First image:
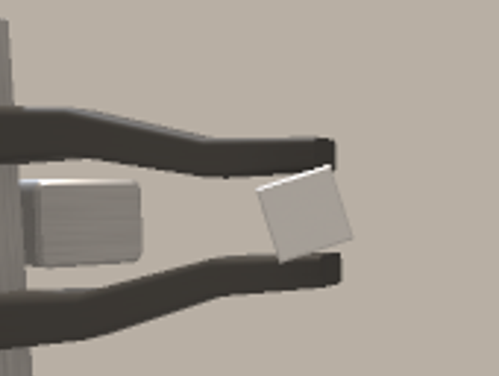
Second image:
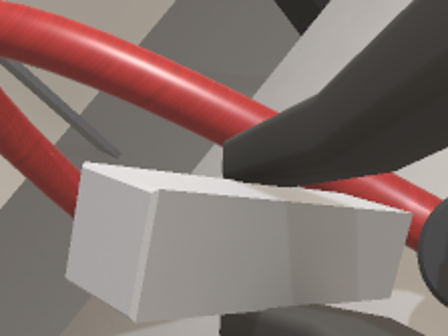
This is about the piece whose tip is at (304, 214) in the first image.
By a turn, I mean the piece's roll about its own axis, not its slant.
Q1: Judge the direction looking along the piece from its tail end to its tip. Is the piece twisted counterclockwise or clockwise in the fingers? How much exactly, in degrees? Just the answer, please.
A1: Clockwise, 15°
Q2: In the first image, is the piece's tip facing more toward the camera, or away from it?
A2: Toward
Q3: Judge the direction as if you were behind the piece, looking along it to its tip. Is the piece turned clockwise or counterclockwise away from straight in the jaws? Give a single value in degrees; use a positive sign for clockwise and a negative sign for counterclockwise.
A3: 15
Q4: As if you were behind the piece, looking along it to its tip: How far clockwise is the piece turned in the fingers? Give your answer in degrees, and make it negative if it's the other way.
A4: 15
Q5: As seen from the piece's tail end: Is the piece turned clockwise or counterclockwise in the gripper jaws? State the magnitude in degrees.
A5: Clockwise, 15°
